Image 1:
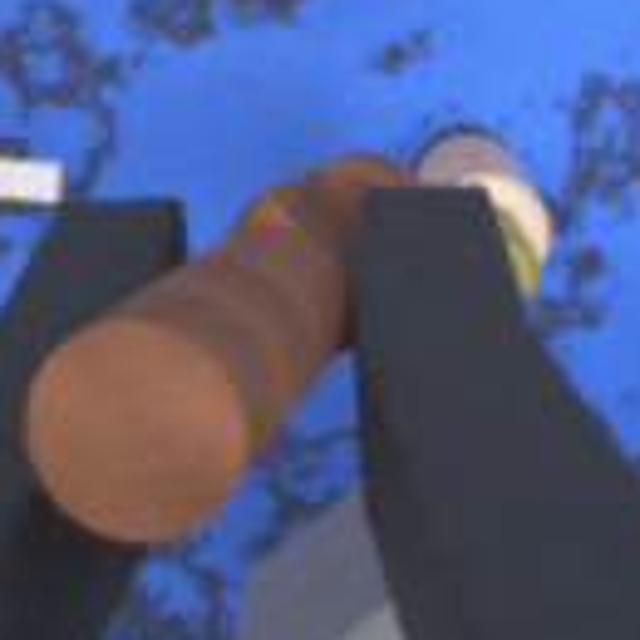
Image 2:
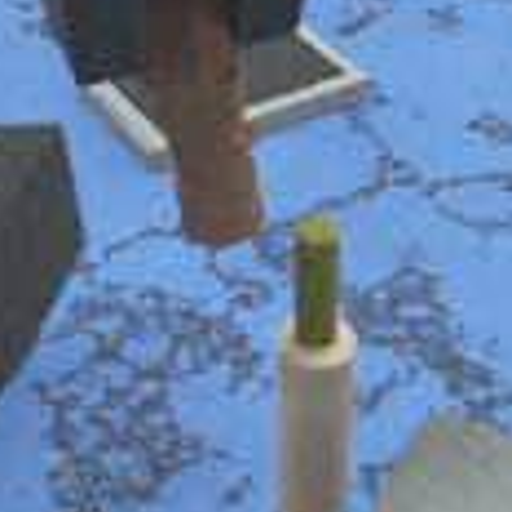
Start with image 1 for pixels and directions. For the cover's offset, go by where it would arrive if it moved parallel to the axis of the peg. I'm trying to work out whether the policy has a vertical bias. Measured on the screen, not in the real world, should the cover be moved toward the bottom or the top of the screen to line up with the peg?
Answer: Bottom
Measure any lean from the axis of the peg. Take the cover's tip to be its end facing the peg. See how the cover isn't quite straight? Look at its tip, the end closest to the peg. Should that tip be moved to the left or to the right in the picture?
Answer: Left
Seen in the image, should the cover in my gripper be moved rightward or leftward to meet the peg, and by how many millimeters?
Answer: Rightward, 12.7 mm
